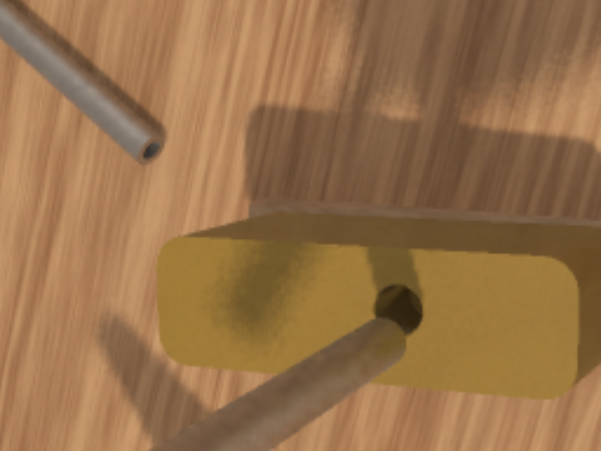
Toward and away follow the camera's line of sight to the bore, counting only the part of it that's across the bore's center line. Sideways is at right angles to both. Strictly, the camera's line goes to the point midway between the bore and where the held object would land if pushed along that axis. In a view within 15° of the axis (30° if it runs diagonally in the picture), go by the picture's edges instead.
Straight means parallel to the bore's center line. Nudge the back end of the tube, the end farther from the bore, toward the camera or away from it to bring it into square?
Away from it

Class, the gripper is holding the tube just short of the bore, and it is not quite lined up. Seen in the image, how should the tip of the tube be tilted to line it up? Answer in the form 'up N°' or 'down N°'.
down 2°

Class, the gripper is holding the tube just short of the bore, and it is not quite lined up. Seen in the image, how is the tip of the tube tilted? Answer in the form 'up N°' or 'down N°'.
up 2°

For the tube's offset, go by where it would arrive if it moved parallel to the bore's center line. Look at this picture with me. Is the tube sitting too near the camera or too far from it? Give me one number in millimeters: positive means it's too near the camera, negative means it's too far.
+0.9 mm

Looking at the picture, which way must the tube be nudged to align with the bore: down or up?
Up
